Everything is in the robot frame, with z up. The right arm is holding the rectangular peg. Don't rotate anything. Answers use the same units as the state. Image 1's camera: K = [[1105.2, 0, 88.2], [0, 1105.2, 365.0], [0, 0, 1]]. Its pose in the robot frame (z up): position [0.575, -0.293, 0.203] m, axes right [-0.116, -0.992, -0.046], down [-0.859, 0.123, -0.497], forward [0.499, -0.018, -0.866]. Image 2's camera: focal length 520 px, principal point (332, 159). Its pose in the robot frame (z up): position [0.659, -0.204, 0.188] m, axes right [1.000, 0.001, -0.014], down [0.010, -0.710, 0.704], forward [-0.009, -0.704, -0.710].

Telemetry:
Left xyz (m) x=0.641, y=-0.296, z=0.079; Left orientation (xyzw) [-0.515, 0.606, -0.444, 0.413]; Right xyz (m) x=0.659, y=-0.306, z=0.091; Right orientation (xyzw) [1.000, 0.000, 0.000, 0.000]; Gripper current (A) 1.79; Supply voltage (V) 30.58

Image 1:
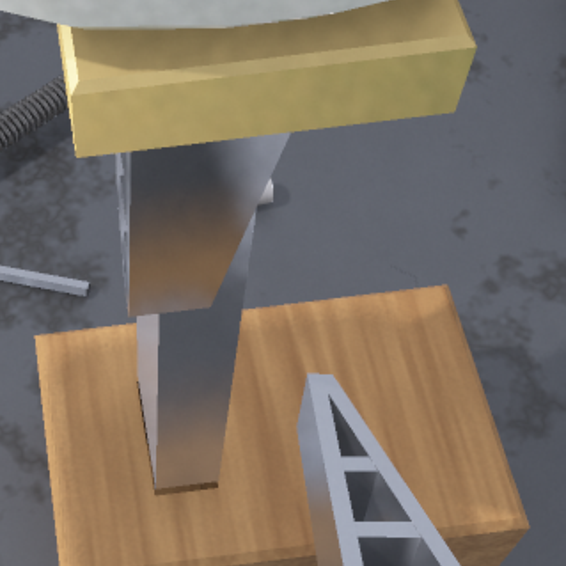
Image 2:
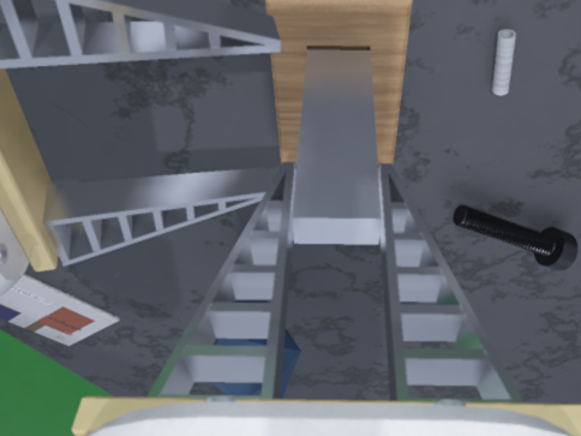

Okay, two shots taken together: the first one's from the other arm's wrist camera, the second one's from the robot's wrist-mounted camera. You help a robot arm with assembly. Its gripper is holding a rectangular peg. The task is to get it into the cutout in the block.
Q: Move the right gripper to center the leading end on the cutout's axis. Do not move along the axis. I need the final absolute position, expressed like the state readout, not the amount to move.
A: x=0.659, y=-0.306, z=0.091

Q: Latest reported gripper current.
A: 1.79 A
